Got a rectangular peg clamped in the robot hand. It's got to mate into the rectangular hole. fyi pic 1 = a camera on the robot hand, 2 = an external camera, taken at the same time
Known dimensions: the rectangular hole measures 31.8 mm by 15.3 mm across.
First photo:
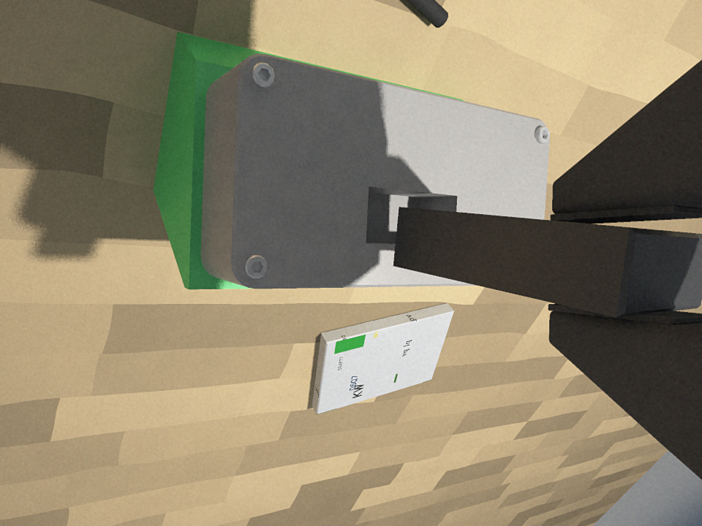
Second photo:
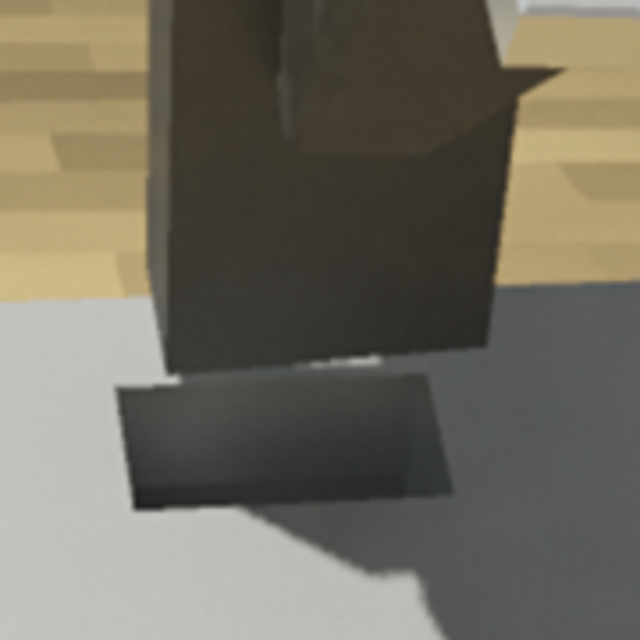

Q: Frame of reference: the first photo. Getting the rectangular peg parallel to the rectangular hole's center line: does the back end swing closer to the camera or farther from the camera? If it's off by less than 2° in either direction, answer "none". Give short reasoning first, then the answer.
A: Tip at (438, 238)
50 mm back along its center line: (632, 267)
If it were straight, that would be at (623, 247)
The difference has a component of 11.6 px farther from the camera
At about 3.15 px/mm, that's 11.6 / 3.15 = 3.7 mm
Its back end leans asin(3.7 / 50) = 4° that way, so its tip points closer to the camera
Answer: Closer
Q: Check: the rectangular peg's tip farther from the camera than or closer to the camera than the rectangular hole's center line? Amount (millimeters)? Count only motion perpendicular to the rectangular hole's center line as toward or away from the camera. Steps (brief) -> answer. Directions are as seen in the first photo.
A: The first photo: tip at (438, 238), rectangular hole at (414, 218)
The second photo: tip at (315, 312), rectangular hole at (283, 441)
Let g be the gap along the axis, d the offset away from the first photo's camera, and s the offset downward in the first photo
s ≈ 5.2 mm
In the first photo it looks 6.4 mm out along the axis: 0.62 g + 0.78 d - 0.02 s = 6.4
In the second photo it looks 12.7 mm out along the axis: 0.61 g - 0.26 d + 0.74 s = 12.7
Solving: g = 13.5 mm, d = -2.4 mm
Answer: 2.4 mm closer
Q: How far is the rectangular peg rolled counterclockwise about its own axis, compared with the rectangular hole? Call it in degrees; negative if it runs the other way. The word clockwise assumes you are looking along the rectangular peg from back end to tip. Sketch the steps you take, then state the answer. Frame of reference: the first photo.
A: Across its tip, its midline runs from (436, 262) to (441, 213)
Matched to the rectangular hole, that would run from (436, 262) to (441, 213)
So it's rolled about 0°
Answer: 0
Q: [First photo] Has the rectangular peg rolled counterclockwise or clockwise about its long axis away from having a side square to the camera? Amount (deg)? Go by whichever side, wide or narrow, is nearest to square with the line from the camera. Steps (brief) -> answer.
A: Across its tip, its midline runs from (436, 262) to (441, 213)
Square to the camera, that would run from (434, 262) to (442, 214)
So it's rolled about 4° counterclockwise
Answer: 4° counterclockwise
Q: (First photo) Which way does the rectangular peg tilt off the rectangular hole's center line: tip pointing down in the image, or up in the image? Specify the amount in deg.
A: 4° up
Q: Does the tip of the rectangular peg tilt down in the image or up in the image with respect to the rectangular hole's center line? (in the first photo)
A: Up
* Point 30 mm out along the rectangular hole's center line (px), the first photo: (493, 218)
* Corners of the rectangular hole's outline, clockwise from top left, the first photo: (368, 186), (457, 195), (454, 247), (365, 243)
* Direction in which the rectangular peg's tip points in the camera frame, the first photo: [-0.58, -0.14, 0.80]
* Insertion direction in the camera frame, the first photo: [-0.53, -0.07, 0.85]
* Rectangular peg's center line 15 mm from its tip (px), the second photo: (322, 202)
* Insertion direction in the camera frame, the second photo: [-0.17, 0.61, 0.77]
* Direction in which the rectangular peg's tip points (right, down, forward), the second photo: [-0.08, 0.66, 0.74]
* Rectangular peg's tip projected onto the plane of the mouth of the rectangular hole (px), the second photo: (297, 398)
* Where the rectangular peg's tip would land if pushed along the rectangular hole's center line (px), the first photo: (407, 236)
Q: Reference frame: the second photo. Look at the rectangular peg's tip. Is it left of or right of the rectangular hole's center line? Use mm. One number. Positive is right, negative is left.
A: 0.4
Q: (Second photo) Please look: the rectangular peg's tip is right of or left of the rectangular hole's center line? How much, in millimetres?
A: 0.4 mm right
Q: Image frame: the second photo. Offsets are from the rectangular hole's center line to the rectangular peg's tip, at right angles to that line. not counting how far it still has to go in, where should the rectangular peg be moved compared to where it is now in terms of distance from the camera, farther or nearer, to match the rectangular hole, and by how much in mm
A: nearer, 5.6 mm
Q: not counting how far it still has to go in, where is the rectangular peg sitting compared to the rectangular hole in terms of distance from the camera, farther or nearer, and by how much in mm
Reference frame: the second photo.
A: farther, 5.6 mm
